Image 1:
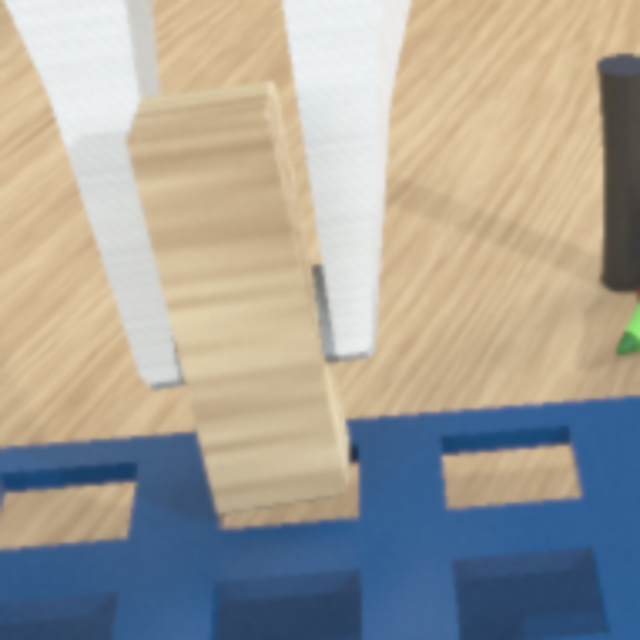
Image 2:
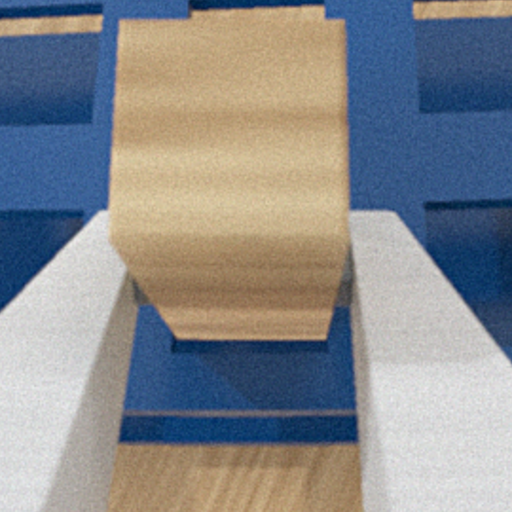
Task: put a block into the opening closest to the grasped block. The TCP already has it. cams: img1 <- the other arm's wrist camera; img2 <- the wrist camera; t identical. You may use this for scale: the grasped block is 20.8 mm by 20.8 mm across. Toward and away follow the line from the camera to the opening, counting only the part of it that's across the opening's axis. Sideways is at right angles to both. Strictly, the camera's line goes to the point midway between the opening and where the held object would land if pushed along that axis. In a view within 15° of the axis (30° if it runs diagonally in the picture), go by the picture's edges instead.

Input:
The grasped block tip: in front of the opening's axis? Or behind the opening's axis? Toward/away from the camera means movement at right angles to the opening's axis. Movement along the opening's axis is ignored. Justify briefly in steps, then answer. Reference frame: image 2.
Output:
Image 2: lower end at [252, 268], opening at [250, 278]
Image 1: lower end at [285, 477], opening at [290, 484]
Let g be the gap along the axis, d the offset away from image 2's camera, and s the offset to the right in image 2
s ≈ 0.8 mm
In image 2 it looks 1.3 mm out along the axis: 0.32 g + 0.95 d - 0.01 s = 1.3
In image 1 it looks 1.3 mm out along the axis: 0.84 g - 0.53 d - 0.15 s = 1.3
Solving: g = 2.1 mm, d = 0.7 mm
Answer: behind
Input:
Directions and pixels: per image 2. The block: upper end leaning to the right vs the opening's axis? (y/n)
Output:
yes
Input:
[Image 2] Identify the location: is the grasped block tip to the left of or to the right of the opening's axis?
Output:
right
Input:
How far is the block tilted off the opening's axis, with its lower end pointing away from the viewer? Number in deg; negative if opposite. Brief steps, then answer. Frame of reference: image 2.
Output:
Lower end at [252, 268]
50 mm back along its center line: [236, 171]
If it were straight, that would be at [197, 119]
The difference has a component of 60.0 px toward the viewer
At about 8.9 px/mm, that's 60.0 / 8.9 = 6.7 mm
Its upper end leans asin(6.7 / 50) = 8° that way, so its lower end points away from the viewer
Answer: 8
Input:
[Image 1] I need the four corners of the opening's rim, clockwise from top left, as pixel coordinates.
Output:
[224, 454], [357, 443], [359, 516], [218, 529]
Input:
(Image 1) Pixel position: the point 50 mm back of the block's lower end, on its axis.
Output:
[221, 195]
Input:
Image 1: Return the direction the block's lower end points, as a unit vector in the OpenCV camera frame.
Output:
[0.08, 0.88, 0.46]
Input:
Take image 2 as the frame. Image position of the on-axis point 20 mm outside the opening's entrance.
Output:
[232, 232]
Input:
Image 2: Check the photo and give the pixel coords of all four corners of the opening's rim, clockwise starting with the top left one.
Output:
[177, 208], [326, 204], [328, 352], [170, 353]
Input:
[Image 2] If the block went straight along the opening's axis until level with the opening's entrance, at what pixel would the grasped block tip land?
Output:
[253, 272]
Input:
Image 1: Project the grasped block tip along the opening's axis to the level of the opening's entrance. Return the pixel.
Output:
[287, 487]
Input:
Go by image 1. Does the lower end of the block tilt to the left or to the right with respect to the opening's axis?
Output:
right
